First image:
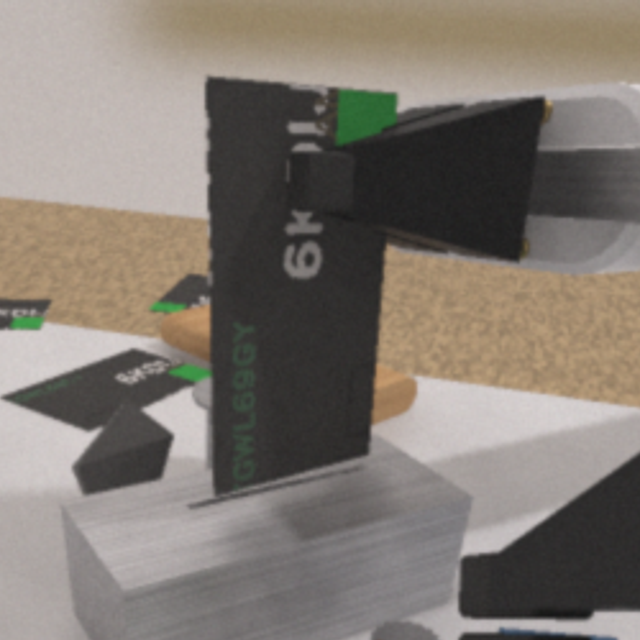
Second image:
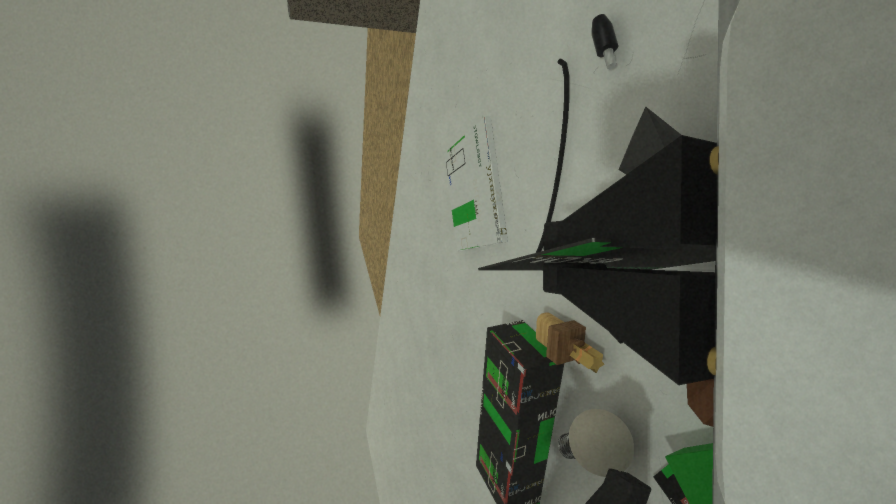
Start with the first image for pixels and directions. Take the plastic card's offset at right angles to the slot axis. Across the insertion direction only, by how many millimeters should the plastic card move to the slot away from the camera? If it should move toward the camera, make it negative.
+0.8 mm

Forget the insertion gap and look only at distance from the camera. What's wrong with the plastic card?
Too close to the camera.

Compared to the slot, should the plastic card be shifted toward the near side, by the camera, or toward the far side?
Toward the far side, 0.8 mm.

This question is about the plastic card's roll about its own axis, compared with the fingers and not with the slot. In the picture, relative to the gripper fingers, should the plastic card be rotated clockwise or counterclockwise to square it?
It should be rotated clockwise.

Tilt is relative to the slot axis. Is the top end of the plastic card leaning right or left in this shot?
Left.

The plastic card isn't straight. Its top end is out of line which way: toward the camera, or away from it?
away

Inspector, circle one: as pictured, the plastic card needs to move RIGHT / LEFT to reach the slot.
Left

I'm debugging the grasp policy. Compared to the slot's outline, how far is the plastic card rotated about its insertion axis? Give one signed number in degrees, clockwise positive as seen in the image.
-9°

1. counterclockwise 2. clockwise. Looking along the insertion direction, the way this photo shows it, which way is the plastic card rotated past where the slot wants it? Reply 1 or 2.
1

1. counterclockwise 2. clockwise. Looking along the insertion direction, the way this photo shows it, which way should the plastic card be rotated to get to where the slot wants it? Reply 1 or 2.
2
